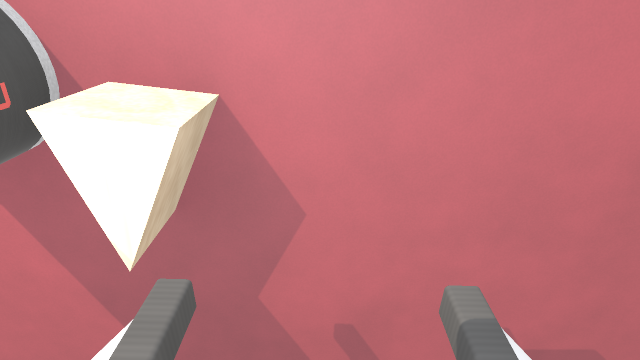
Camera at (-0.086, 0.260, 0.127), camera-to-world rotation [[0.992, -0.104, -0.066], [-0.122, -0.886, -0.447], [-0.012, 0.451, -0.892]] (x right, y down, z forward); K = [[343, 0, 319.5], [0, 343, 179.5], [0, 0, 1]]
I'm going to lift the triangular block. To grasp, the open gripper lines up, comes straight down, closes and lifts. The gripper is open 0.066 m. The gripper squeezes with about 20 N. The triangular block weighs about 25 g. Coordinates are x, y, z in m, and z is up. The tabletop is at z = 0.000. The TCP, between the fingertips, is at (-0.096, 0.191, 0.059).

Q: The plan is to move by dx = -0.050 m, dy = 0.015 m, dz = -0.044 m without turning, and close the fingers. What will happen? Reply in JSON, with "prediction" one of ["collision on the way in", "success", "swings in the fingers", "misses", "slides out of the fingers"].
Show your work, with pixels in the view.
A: Open fingertips: (95, 187) and (271, 191)
Their height above the table: 0.015 m
Way in: clear.
The fingers overlap it by 0.024 m from their tips.
Width at the pads: 0.016 m
Once gripped, the pads press on it about 20° from head-on.
Weight: about 25 g
Center of mass: (145, 152), 0.016 m horizontally from the middle of where it's gripped
The pads can hold that.
Answer: {"prediction": "success"}

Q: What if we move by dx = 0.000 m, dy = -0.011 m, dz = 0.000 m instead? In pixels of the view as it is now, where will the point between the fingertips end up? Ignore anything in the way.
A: (322, 326)

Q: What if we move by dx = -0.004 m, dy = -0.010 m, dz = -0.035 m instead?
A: (310, 245)
